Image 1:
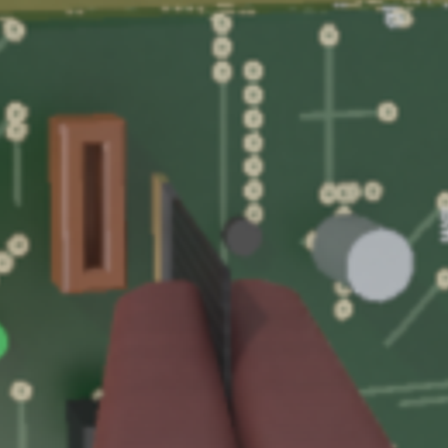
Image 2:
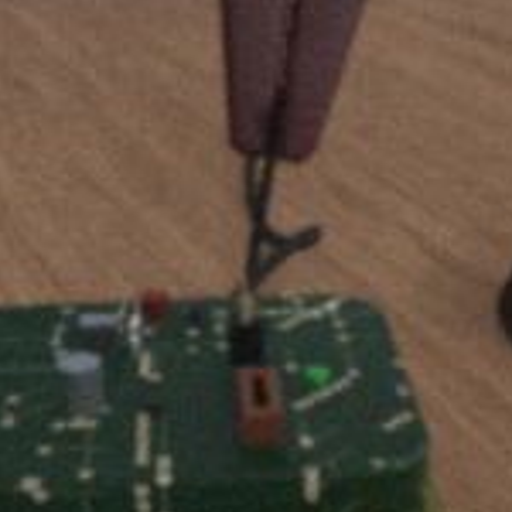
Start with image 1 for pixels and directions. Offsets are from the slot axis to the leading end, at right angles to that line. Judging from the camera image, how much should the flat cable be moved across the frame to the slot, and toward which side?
1.9 mm toward the left
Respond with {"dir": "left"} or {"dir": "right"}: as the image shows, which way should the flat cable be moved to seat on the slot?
{"dir": "left"}
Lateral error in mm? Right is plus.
1.9 mm
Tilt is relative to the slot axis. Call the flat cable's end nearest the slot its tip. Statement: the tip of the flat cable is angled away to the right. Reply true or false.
true
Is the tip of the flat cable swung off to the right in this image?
Yes.
